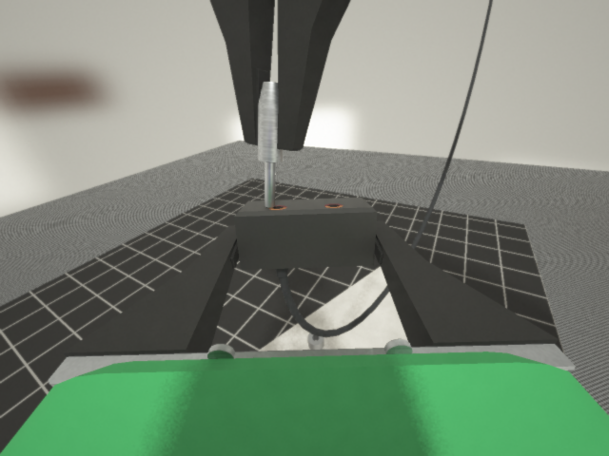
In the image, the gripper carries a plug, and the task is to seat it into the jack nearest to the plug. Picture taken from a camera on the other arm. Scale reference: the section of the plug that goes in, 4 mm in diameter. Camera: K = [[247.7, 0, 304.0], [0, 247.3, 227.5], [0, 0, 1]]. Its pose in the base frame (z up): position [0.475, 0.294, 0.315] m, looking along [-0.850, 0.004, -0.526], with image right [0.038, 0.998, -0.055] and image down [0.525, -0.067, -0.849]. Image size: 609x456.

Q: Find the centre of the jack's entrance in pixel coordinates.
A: (277, 207)
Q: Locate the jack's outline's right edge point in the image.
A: (283, 207)
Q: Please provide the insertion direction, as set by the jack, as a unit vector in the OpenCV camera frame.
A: [0.03, 0.95, 0.32]
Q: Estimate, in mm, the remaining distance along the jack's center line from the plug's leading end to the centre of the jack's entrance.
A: 0 mm
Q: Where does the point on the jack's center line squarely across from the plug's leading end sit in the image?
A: (277, 206)
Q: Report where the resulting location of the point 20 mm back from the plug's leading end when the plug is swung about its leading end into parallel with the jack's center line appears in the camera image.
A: (265, 154)
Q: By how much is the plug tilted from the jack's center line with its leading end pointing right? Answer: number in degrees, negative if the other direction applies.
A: -6
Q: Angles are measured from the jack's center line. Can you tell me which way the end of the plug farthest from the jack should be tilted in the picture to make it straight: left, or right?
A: Left
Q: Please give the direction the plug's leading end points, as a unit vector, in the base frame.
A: [0.14, -0.14, -0.98]
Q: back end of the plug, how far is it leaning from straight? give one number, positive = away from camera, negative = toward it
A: -5°
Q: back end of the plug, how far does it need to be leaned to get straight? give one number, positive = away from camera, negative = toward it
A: +5°
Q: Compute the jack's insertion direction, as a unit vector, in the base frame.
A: [0.23, -0.03, -0.97]
